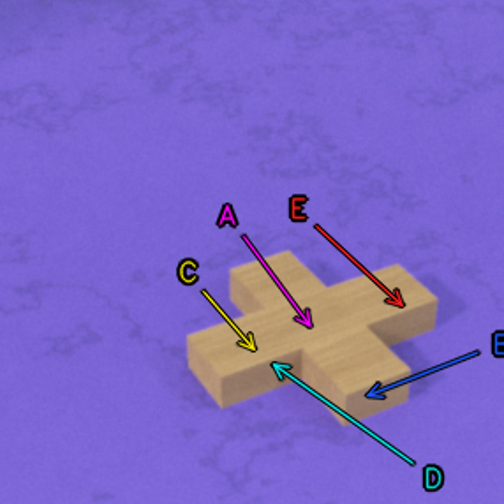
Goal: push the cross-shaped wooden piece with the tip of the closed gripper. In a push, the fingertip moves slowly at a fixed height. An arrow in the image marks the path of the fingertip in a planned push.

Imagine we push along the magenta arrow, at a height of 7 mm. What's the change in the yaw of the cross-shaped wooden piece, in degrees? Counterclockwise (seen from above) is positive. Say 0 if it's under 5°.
0
